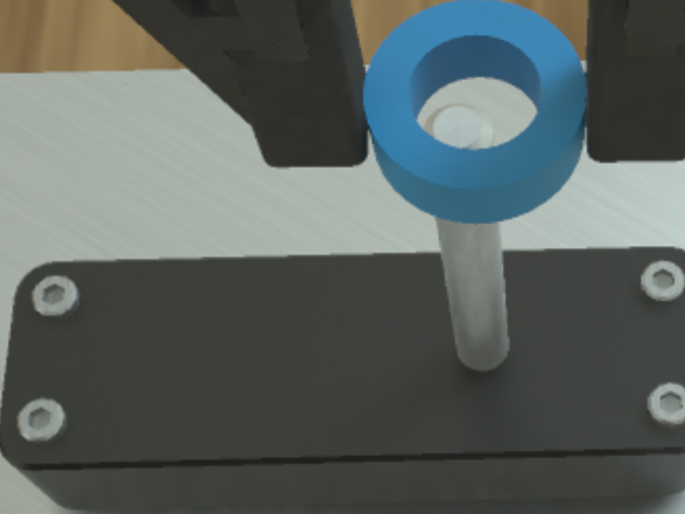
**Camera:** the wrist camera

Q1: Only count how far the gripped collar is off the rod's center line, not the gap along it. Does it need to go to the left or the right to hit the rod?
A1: left

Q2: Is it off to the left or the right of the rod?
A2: right

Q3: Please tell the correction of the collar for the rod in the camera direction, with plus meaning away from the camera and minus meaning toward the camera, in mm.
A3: +5.9 mm

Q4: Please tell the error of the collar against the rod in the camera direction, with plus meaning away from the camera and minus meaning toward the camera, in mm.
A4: -5.9 mm

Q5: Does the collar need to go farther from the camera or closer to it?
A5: Farther from the camera, by 5.9 mm.
